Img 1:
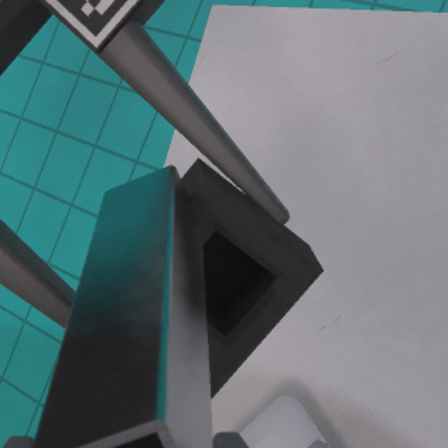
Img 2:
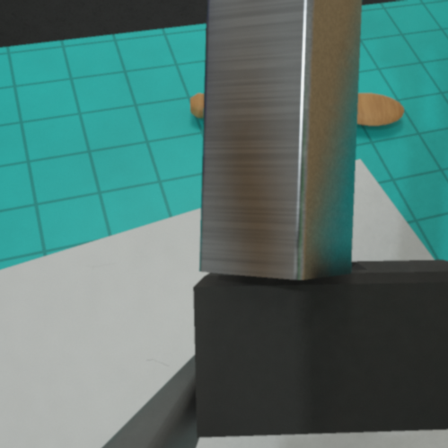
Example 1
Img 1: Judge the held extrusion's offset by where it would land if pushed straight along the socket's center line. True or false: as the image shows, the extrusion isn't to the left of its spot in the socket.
False

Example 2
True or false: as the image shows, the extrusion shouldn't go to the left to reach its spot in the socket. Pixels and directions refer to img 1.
True

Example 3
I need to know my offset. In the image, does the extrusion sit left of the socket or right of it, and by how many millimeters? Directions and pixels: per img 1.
Left of it, 14 mm

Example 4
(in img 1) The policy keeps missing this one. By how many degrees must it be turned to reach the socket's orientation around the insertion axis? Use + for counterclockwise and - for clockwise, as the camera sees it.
29°

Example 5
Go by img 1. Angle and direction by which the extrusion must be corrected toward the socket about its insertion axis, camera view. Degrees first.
29° counterclockwise

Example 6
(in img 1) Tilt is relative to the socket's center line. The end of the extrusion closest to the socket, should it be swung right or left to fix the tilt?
It should be swung left.

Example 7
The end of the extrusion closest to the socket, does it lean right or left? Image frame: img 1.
It leans right.

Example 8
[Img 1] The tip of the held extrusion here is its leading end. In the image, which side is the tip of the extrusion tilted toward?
Right

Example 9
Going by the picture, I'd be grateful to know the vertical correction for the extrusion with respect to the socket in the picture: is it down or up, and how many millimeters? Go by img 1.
Down, 15 mm

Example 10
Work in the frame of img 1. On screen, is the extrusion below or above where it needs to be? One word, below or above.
above

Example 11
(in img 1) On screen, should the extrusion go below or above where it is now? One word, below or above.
below

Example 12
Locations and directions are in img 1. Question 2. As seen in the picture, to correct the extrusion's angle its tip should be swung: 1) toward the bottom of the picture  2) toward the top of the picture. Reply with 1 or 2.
1

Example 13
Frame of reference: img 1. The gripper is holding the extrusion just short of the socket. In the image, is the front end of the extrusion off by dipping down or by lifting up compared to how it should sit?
up

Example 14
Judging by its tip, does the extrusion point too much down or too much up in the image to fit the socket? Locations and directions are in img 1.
up
